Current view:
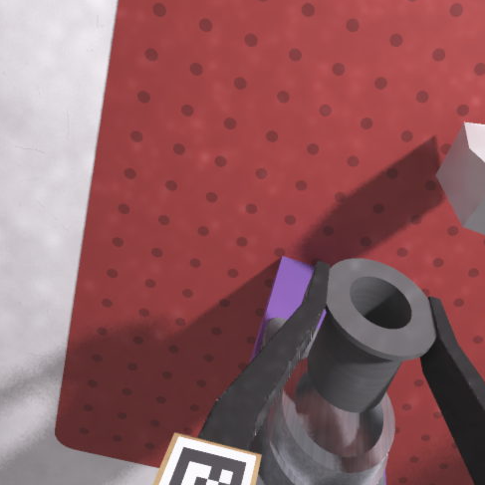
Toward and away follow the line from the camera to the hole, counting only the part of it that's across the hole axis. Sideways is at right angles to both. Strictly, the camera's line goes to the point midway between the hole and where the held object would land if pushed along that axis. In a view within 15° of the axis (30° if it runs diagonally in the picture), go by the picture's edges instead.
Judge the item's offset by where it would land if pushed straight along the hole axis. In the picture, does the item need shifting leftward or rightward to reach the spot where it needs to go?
It needs shifting rightward.
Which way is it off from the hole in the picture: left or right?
Left
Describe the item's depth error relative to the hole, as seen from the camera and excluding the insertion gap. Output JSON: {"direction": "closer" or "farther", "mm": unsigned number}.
{"direction": "farther", "mm": 1.7}
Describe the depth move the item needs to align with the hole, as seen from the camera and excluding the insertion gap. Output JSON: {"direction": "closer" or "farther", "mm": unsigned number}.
{"direction": "closer", "mm": 1.7}
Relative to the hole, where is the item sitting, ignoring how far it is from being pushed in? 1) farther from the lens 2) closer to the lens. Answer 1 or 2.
1
